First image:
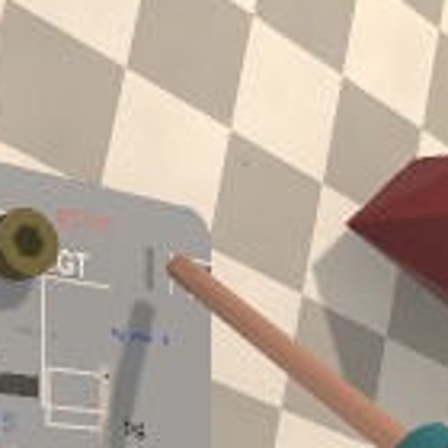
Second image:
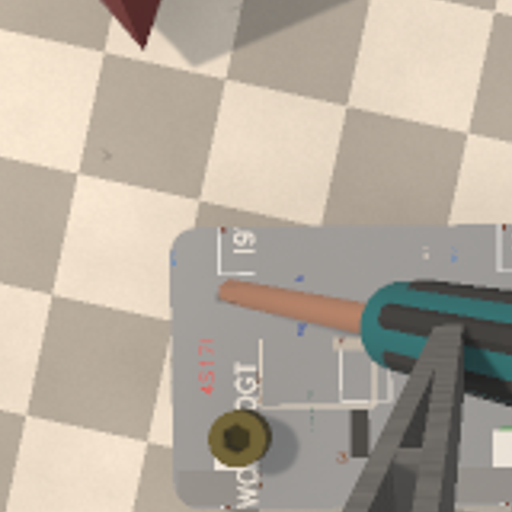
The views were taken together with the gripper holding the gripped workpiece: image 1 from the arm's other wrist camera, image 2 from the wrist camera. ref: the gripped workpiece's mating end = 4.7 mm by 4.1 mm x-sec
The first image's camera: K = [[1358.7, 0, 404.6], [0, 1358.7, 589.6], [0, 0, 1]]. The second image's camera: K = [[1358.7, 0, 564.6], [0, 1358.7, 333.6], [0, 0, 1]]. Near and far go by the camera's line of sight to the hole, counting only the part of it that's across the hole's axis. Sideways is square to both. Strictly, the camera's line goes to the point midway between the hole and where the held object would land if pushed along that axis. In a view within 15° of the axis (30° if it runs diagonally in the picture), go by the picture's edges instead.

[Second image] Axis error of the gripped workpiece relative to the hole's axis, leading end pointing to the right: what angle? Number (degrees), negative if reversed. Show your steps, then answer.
Leading end at [229, 291]
50 mm back along its center line: [328, 311]
If it were straight, that would be at [149, 286]
The difference has a component of 168.0 px to the right
At about 6.58 px/mm, that's 168.0 / 6.58 = 25.5 mm
Its tail end leans asin(25.5 / 50) = 31° that way, so its leading end points to the left
Answer: -31

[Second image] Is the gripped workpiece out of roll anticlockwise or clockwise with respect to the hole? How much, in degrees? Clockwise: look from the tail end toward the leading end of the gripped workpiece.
Hard to tell from this view: somewhere between 14° clockwise and 14° anticlockwise. I'd look again from closer, or from another side.

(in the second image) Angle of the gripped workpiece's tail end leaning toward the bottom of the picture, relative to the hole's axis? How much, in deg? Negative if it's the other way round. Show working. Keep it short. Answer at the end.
Leading end at [229, 291]
50 mm back along its center line: [328, 311]
If it were straight, that would be at [149, 286]
The difference has a component of 24.4 px toward the bottom of the picture
At about 6.57 px/mm, that's 24.4 / 6.57 = 3.7 mm
Its tail end leans asin(3.7 / 50) = 4° that way, so its leading end points toward the top of the picture
Answer: 4

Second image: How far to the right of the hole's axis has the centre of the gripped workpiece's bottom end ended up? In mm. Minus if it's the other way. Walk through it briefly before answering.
Leading end at [229, 291], hole at [236, 439]
Gap along the axis ≈ 1.1 mm
Pushed straight in, it lands at [231, 291]
Its miss has a component of 5.0 px to the left
Scale that way ≈ 5.35 px/mm
Offset = 5.0 / 5.35 = 0.9 mm
Answer: -0.9

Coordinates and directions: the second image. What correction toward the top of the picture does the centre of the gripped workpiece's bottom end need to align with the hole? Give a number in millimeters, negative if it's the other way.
-27.7

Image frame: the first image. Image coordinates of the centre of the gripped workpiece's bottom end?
[177, 265]

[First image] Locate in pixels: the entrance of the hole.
[29, 241]

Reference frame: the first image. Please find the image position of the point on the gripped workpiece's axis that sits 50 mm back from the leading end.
[322, 383]

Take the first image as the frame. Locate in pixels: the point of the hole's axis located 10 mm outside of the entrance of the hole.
[62, 229]

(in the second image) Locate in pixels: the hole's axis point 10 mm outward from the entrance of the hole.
[223, 444]

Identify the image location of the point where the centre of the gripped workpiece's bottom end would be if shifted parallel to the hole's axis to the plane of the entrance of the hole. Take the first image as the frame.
[173, 266]
